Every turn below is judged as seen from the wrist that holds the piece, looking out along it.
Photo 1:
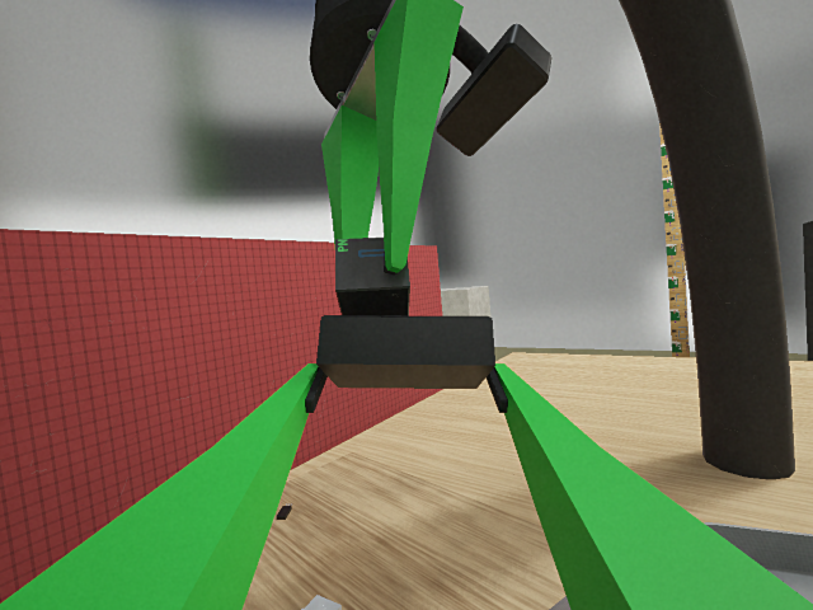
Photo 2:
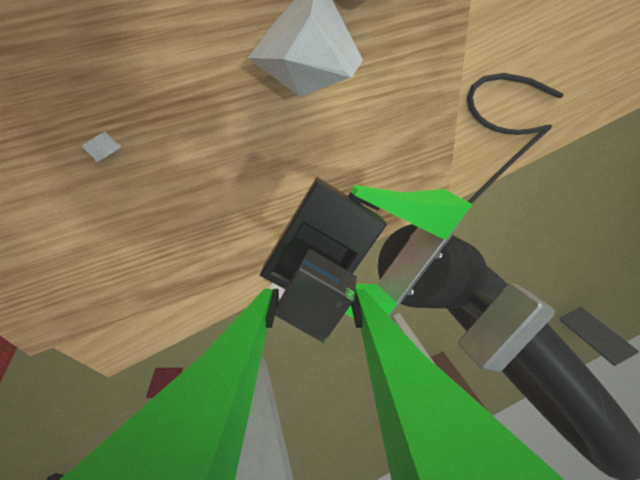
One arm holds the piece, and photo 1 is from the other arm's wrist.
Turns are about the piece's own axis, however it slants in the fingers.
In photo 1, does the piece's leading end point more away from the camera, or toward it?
toward

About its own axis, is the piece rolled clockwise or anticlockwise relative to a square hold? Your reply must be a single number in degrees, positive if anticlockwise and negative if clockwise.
-29

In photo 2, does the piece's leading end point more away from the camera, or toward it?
away
